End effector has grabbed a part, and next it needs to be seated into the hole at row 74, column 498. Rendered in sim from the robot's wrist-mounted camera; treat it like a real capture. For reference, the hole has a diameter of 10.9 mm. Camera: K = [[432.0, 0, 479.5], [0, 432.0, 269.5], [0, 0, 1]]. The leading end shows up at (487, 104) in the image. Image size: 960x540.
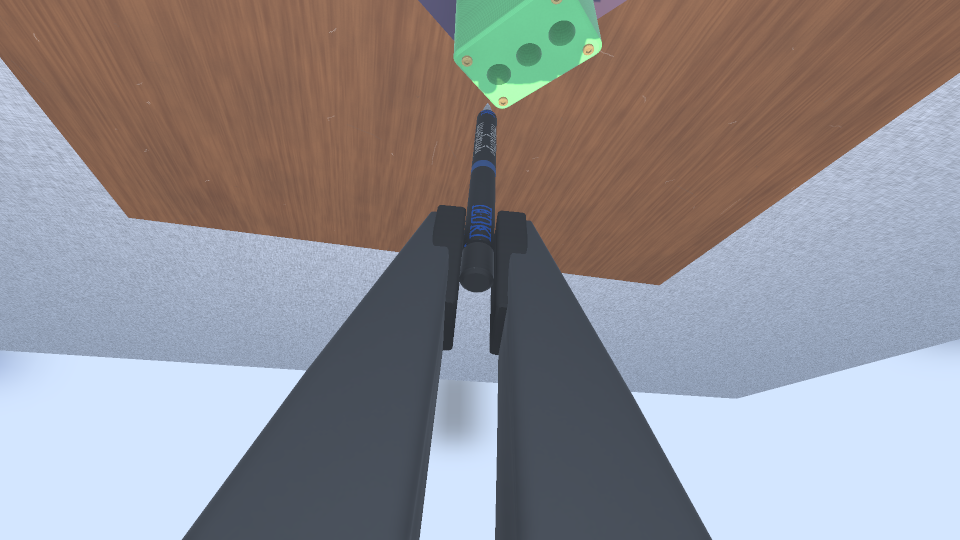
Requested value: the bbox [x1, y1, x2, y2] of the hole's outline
[486, 63, 511, 85]

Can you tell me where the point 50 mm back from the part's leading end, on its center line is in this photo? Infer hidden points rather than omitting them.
(484, 155)

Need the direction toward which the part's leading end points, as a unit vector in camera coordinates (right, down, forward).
[0.04, -0.65, 0.76]

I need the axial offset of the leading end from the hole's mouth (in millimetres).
12.0 mm

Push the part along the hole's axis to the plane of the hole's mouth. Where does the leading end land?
(487, 85)

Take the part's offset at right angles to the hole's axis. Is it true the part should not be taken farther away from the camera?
Yes

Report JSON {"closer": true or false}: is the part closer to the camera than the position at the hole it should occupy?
{"closer": false}

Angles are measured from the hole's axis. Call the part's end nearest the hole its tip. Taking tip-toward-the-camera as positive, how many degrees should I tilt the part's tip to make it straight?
21 degrees

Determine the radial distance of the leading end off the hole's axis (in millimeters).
7.5 mm
